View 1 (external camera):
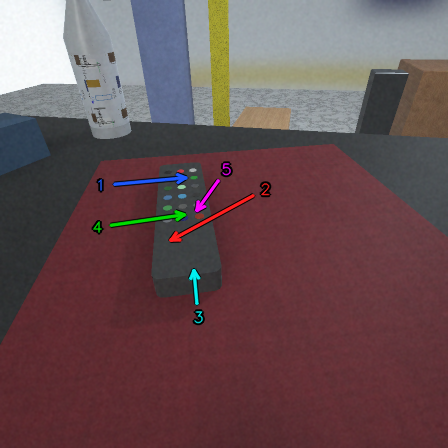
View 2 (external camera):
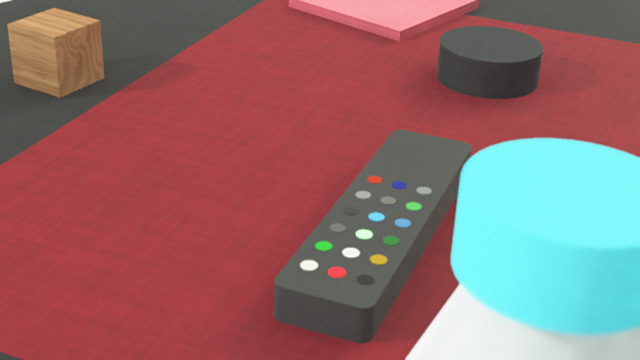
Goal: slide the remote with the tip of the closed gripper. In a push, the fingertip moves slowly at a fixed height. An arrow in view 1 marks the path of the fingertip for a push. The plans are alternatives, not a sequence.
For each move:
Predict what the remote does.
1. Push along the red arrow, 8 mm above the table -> It slides, and turns clockwise by about 25° (seen from above).
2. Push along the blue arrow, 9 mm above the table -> It slides, and turns clockwise by about 20° (seen from above).
